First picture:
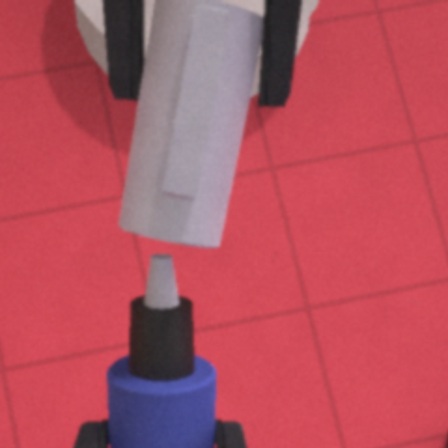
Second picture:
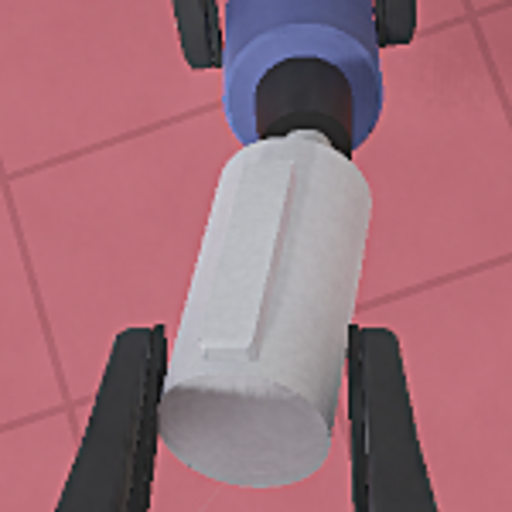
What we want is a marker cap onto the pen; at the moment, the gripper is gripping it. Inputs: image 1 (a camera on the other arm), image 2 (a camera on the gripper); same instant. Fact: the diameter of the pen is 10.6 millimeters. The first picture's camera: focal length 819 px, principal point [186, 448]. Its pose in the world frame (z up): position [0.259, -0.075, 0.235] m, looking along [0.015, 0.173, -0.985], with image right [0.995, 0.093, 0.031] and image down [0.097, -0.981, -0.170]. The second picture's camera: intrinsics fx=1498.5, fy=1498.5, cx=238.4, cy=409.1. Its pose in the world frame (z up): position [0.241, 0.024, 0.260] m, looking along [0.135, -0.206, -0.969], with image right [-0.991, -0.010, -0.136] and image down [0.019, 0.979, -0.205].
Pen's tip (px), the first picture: [161, 256]
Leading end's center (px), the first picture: [168, 237]
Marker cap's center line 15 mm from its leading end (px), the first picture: [189, 127]
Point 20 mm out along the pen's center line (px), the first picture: [160, 109]
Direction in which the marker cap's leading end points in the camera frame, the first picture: [-0.19, 0.93, 0.33]
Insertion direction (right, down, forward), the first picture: [-0.01, 0.89, 0.46]
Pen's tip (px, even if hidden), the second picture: [307, 189]
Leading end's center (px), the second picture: [295, 196]
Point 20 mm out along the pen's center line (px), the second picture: [313, 310]
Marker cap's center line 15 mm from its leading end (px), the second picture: [270, 306]
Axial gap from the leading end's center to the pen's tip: 3.1 mm
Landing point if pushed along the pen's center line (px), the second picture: [294, 179]
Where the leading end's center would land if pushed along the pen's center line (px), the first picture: [168, 258]
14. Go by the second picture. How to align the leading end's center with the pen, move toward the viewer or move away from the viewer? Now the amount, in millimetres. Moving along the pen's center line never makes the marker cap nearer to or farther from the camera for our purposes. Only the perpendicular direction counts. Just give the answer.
1.2 mm away
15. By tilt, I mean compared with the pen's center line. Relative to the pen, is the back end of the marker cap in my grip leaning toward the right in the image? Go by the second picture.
No
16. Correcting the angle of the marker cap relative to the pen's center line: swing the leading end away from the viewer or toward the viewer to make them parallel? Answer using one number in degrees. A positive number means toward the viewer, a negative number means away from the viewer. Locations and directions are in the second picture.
-9.0
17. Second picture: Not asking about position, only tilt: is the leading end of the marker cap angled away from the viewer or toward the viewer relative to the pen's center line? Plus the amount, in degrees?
9.0° toward
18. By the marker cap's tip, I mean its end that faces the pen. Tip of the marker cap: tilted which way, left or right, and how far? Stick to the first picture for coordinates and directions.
10.7° to the left
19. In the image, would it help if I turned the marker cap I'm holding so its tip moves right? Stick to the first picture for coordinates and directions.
Yes
